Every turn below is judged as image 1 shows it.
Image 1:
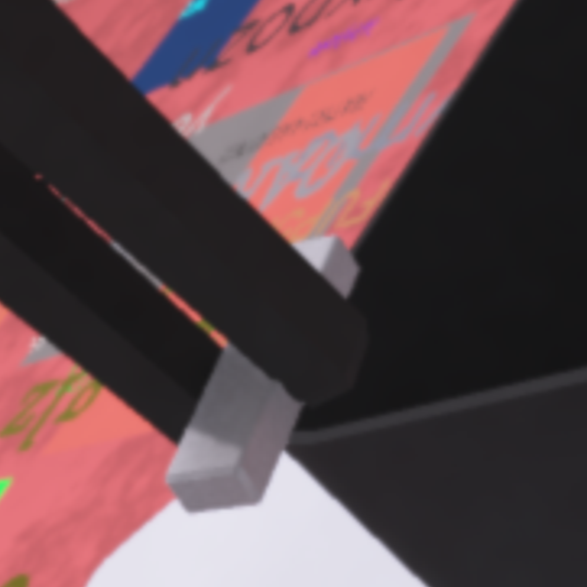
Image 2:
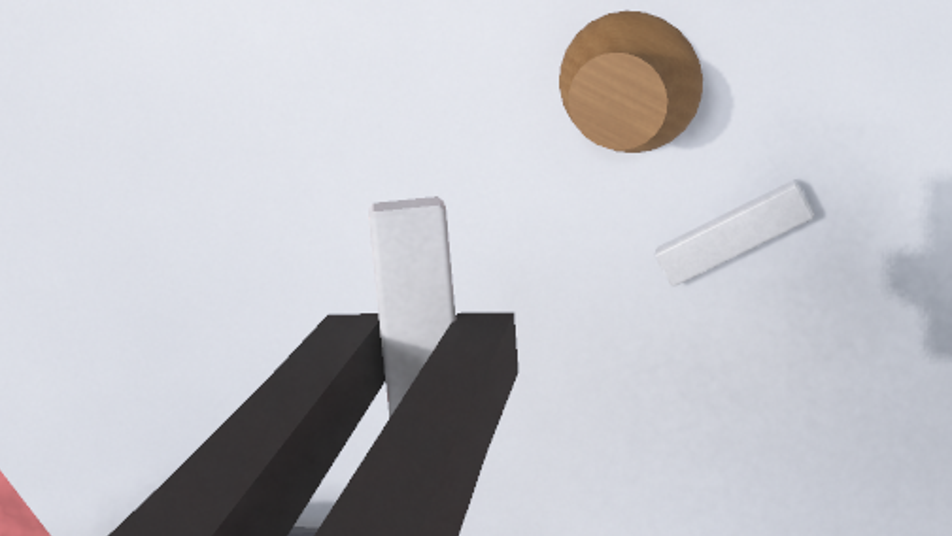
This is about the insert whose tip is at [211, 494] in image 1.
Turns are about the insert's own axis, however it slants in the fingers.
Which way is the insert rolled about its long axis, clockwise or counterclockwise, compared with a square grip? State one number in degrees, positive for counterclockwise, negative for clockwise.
-18

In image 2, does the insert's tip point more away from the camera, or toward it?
Away
